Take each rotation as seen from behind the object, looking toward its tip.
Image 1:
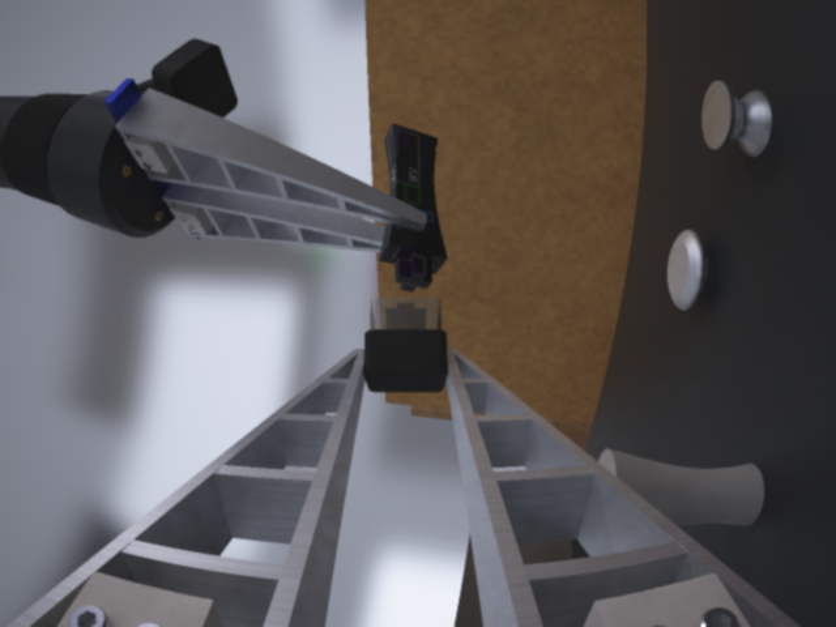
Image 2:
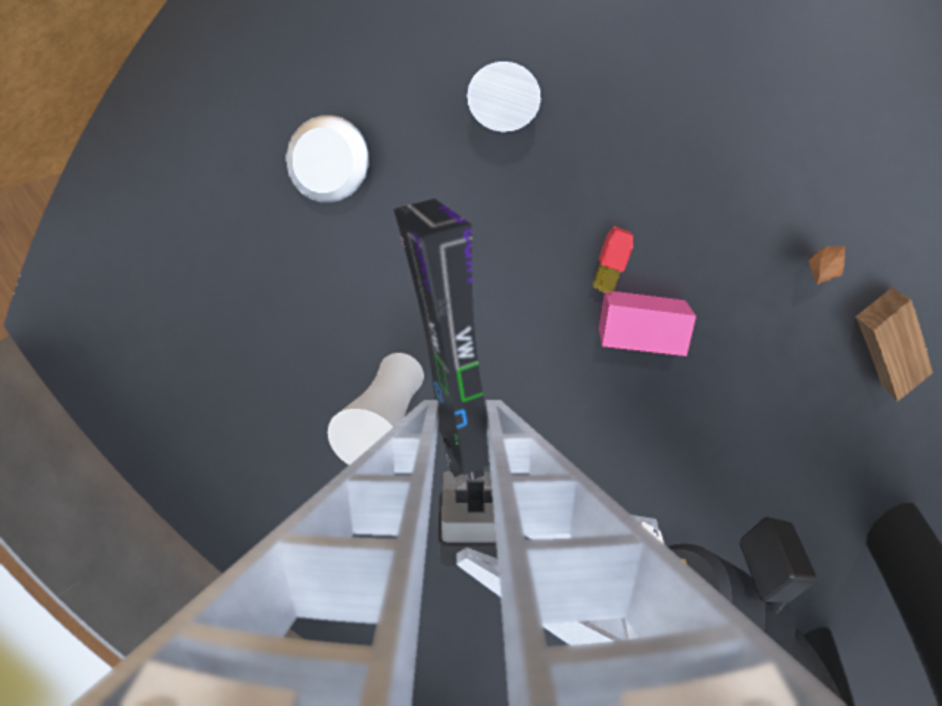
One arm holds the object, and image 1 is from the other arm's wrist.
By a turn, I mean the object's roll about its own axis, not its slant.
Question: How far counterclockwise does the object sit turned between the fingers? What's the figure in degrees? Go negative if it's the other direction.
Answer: +23
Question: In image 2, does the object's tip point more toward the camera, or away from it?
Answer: away
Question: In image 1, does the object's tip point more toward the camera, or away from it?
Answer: toward
